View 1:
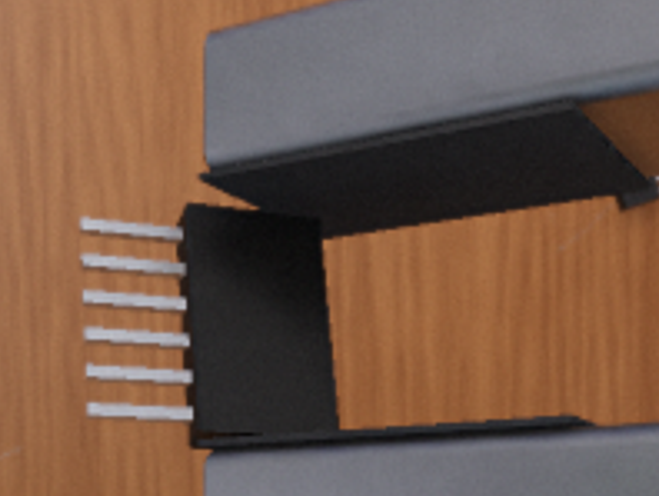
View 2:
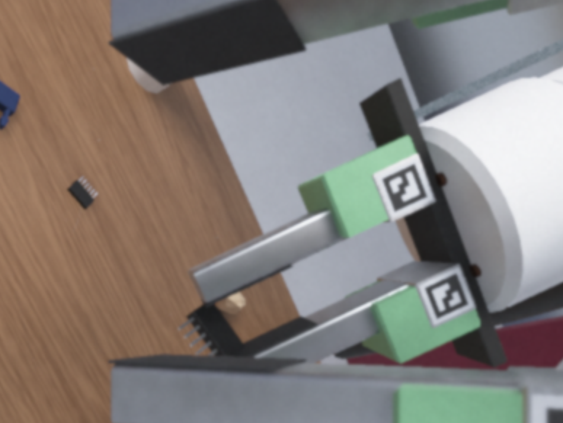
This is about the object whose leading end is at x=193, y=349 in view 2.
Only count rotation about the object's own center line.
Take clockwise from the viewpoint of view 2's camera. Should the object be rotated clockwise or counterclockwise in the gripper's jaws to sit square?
clockwise
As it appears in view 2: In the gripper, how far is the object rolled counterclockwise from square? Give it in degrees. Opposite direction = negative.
14
